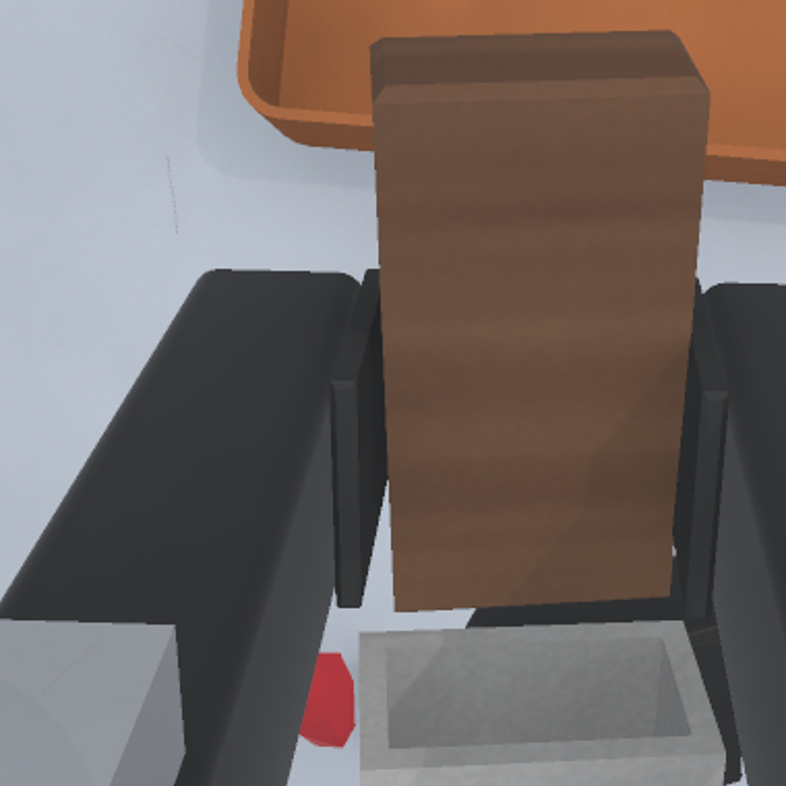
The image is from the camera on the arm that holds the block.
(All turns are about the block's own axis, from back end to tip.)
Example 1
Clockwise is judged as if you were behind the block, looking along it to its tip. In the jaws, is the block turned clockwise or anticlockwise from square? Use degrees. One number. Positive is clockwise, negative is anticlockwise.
-7
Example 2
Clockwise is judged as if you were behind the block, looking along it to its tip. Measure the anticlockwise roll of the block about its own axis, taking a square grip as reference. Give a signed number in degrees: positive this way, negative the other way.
7
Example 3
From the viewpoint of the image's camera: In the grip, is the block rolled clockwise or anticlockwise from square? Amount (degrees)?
Anticlockwise, 7°
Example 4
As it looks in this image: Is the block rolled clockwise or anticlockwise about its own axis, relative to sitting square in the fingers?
Anticlockwise
